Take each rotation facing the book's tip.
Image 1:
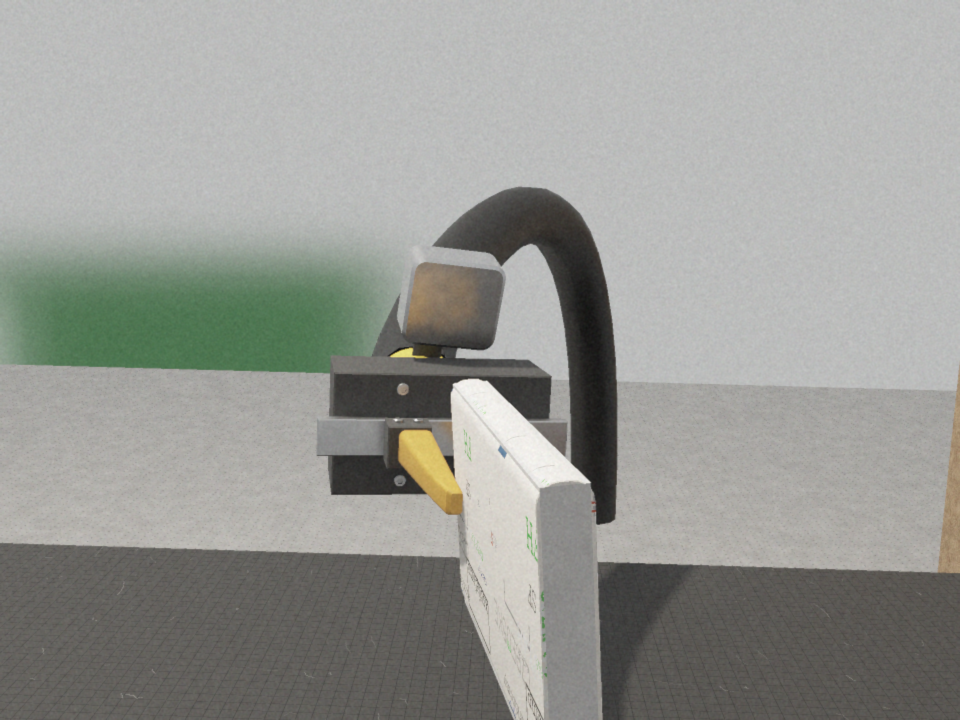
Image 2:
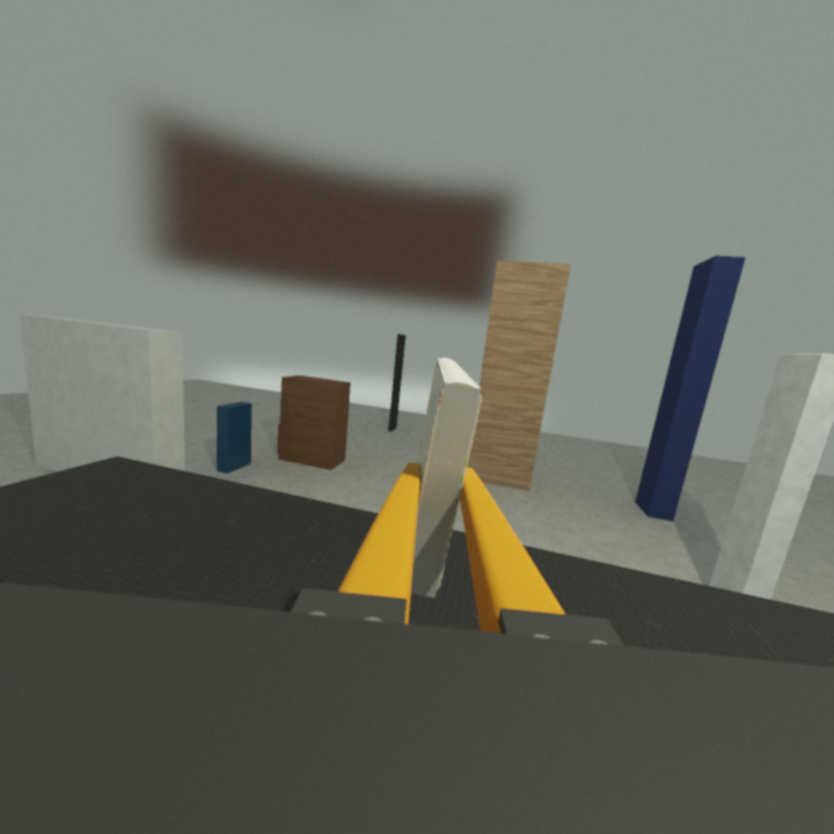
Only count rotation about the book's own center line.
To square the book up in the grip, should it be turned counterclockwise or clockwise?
Clockwise
